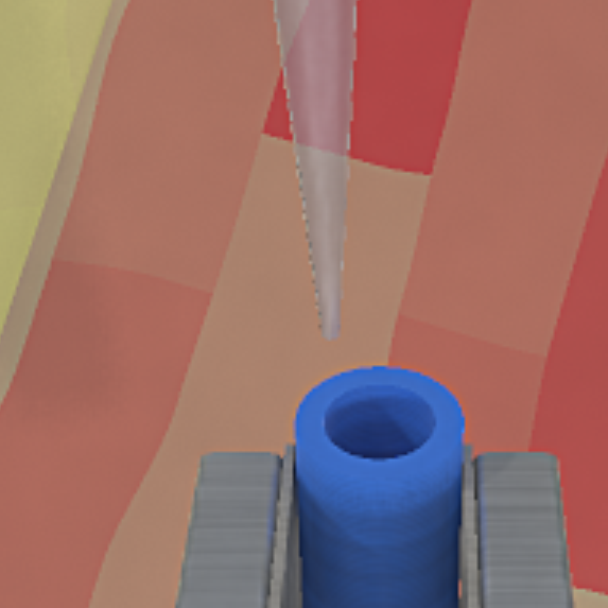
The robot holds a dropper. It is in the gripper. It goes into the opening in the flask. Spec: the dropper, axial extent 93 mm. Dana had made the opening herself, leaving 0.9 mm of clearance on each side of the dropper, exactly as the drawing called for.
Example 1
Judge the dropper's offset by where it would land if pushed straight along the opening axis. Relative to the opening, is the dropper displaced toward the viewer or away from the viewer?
Away from the viewer
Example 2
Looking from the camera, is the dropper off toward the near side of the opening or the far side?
Far side
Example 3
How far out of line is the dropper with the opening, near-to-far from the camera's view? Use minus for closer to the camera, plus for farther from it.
+2 mm
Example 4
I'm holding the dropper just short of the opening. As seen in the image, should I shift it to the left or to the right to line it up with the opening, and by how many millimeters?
To the right, 4 mm
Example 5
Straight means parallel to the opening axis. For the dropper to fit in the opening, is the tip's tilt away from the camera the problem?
Yes
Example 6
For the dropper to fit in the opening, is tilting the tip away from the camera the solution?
No
